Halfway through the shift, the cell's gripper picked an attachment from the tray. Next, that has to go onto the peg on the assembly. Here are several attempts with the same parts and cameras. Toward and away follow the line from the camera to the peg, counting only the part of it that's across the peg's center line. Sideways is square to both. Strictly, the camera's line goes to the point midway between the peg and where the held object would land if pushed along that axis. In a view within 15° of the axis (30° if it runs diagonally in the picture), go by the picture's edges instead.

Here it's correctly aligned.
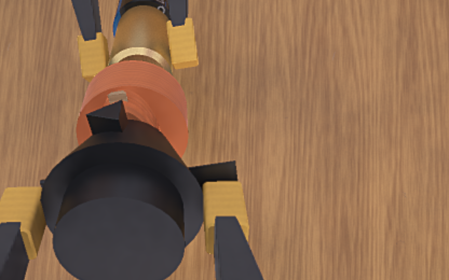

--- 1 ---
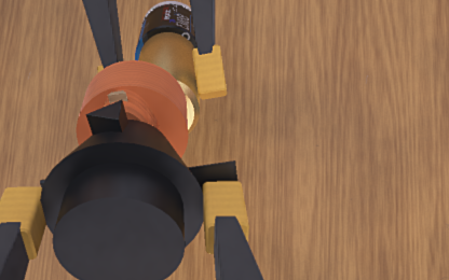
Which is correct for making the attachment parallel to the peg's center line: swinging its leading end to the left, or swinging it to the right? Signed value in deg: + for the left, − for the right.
-2

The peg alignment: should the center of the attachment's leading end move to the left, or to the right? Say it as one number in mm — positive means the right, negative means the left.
9
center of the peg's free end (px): (163, 113)
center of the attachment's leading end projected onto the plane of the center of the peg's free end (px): (136, 106)

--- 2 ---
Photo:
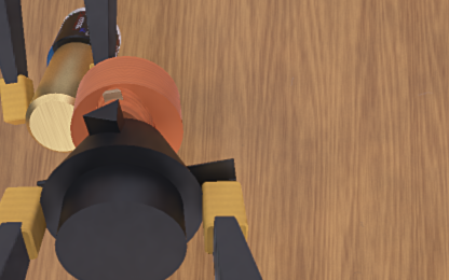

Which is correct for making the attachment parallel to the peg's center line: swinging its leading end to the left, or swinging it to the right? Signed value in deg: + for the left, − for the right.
-3

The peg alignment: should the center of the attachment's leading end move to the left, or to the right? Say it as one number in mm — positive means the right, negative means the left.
-20
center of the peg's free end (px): (59, 127)
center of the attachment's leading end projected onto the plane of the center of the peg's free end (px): (130, 95)

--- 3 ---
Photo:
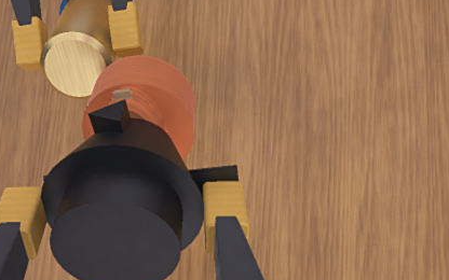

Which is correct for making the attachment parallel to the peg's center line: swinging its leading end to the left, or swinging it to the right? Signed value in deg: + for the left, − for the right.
2

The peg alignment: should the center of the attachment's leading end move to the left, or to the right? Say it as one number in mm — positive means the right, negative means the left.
-24
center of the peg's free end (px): (75, 69)
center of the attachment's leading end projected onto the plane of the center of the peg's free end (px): (145, 87)

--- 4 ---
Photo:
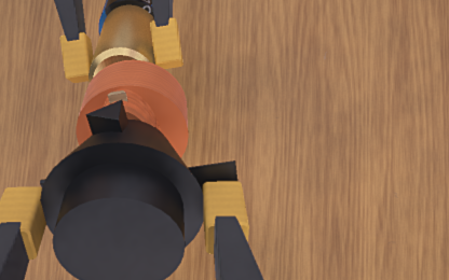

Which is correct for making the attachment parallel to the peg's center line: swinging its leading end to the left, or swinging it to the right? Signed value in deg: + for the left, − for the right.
0

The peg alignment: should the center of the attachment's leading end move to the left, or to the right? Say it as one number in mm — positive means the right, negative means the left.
-6
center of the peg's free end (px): (122, 82)
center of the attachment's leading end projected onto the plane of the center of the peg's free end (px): (138, 82)

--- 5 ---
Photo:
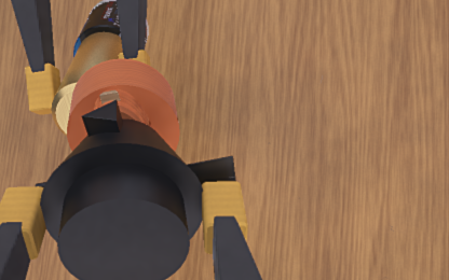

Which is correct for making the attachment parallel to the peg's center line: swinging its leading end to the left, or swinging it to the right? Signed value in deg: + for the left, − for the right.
-7

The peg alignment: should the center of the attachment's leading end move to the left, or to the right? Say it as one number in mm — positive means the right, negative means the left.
-10
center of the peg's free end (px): (86, 117)
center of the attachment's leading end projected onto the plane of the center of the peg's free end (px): (124, 103)
